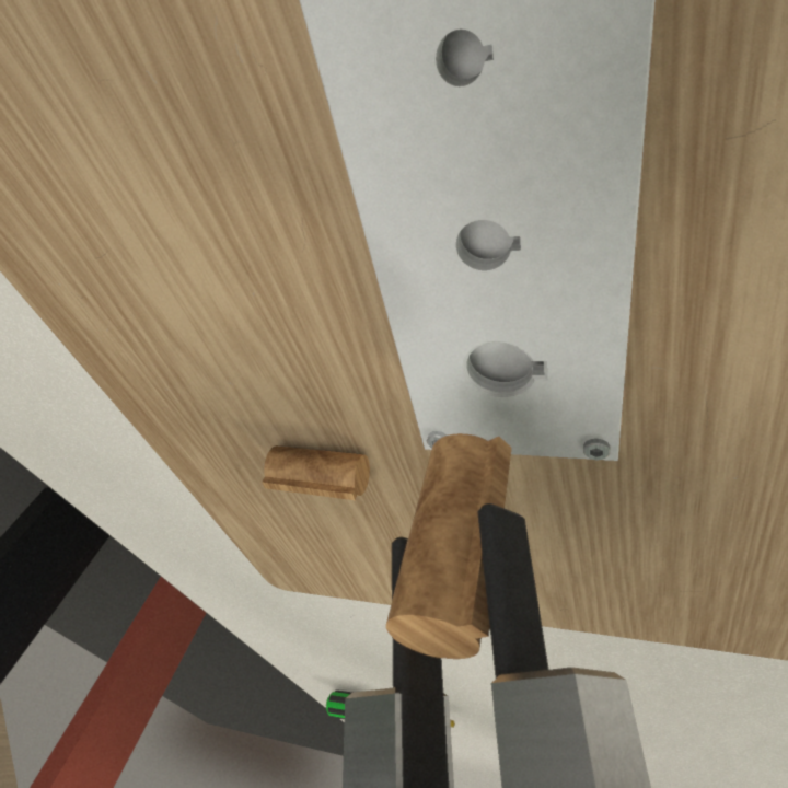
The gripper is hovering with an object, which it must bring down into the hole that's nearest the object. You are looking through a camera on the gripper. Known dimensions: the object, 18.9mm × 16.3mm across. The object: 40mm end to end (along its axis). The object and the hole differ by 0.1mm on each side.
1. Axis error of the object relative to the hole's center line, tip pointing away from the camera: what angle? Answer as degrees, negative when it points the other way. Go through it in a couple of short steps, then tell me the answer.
Tip at (467, 458)
30 mm back along its center line: (442, 584)
If it were straight, that would be at (438, 584)
The difference has a component of 0.4 px towards the camera
At about 2.48 px/mm, that's 0.4 / 2.48 = 0.2 mm
Its tail end leans asin(0.2 / 30) = 0° that way
Final answer: 0
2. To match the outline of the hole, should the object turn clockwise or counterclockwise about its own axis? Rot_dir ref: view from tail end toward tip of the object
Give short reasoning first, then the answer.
Across its tip, its midline runs from (442, 437) to (490, 478)
Matched to the hole, that would run from (462, 433) to (471, 481)
So it's rolled about 34° counterclockwise
Final answer: clockwise
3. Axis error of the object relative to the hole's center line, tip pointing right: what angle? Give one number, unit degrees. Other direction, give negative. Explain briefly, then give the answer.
Tip at (467, 458)
30 mm back along its center line: (442, 584)
If it were straight, that would be at (438, 584)
The difference has a component of 3.6 px right
At about 5.56 px/mm, that's 3.6 / 5.56 = 0.6 mm
Its tail end leans asin(0.6 / 30) = 1° that way, so its tip points left
Final answer: -1
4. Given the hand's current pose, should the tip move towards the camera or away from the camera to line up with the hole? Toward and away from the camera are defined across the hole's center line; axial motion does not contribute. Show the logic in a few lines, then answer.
Tip at (467, 458), hole at (498, 370)
Gap along the axis ≈ 26.3 mm
Pushed straight in, it lands at (484, 379)
Its miss has a component of 11.7 px away from the camera
Scale that way ≈ 2.94 px/mm
Offset = 11.7 / 2.94 = 4.0 mm
Final answer: towards
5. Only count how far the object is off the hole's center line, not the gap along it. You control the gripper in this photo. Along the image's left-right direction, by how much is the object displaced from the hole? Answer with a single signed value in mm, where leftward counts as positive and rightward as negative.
+2.9 mm
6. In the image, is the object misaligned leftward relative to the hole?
Yes
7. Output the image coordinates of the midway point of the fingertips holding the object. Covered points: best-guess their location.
(454, 527)
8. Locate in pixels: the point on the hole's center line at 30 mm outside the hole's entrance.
(480, 463)
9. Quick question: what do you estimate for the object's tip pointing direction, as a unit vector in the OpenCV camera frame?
[0.25, -0.68, 0.69]
